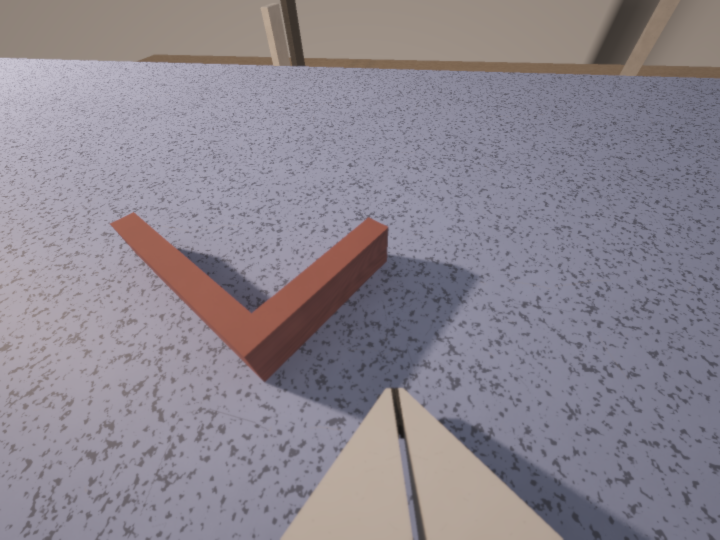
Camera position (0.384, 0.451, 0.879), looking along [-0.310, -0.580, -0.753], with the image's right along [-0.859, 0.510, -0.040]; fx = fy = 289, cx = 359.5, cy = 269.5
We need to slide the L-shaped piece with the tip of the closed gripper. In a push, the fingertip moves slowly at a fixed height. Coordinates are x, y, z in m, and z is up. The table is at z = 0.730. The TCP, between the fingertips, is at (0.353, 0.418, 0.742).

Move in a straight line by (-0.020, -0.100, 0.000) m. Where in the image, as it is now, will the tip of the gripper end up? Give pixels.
(333, 247)

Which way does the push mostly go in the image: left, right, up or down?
up

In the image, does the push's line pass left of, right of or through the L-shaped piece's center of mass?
Right of it

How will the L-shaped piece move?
It slides, and turns counterclockwise by about 20° (seen from above).

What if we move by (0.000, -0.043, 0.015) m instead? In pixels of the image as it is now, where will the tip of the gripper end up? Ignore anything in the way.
(346, 307)

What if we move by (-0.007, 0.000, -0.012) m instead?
(404, 393)

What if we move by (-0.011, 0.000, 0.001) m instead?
(414, 379)
